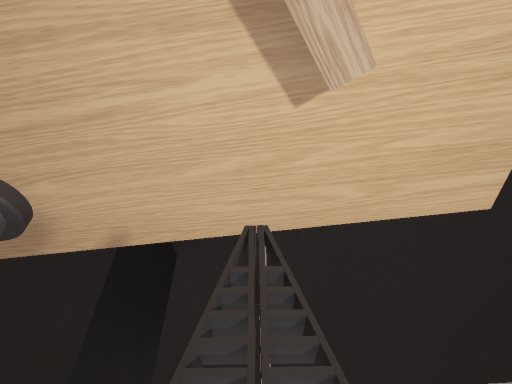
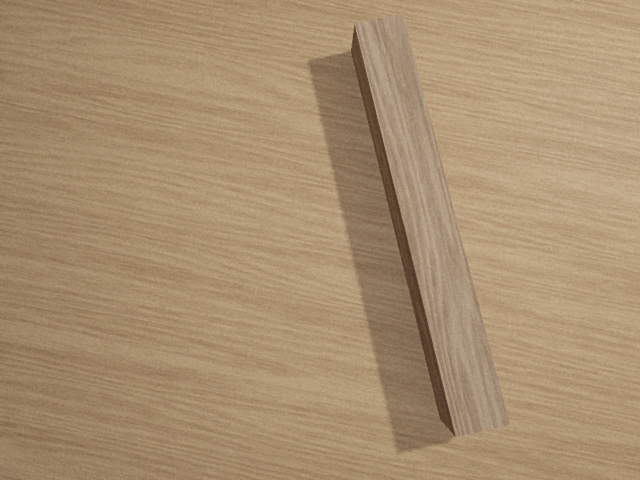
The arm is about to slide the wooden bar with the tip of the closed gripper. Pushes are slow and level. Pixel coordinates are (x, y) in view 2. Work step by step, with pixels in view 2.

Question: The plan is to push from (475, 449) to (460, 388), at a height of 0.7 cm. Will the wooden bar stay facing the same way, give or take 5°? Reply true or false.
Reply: Center of mass: (421, 217)
The line of the push goes through the center of mass.
That leaves almost no lever to turn it.
Answer: true
